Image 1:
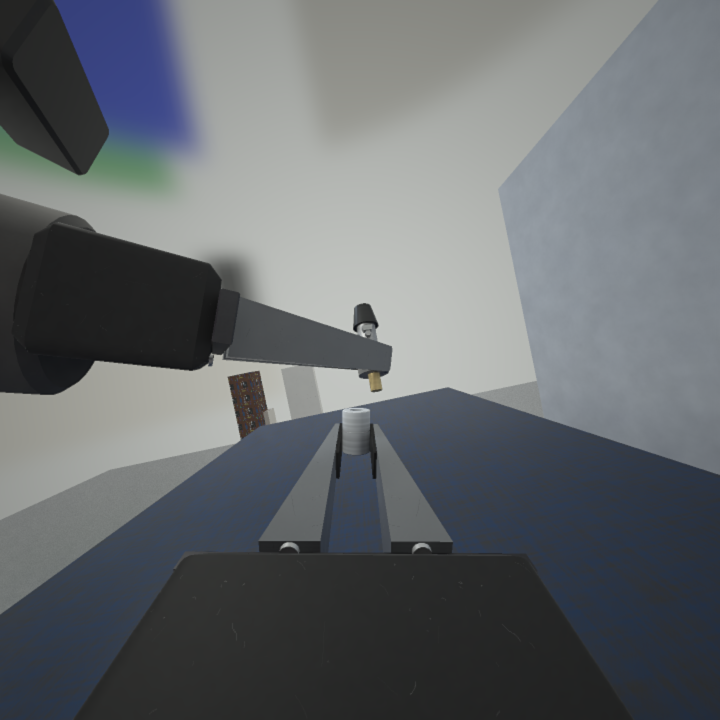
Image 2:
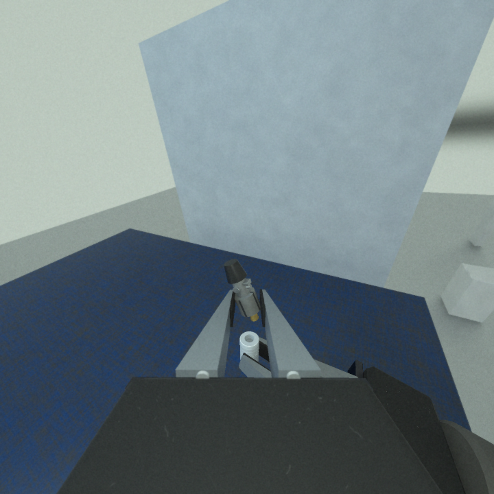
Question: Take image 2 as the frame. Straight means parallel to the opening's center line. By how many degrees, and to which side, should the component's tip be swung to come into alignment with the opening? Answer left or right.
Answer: 20 degrees, left

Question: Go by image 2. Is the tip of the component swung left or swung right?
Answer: It's swung right.

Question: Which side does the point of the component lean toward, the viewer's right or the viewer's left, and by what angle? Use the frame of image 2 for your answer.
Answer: The viewer's right, 20°

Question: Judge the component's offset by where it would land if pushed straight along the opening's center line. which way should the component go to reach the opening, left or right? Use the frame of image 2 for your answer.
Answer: left

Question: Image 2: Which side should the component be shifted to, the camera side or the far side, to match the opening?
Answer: The camera side, 11 mm.

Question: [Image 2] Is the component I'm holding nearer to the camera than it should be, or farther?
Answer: It's farther than it should be.
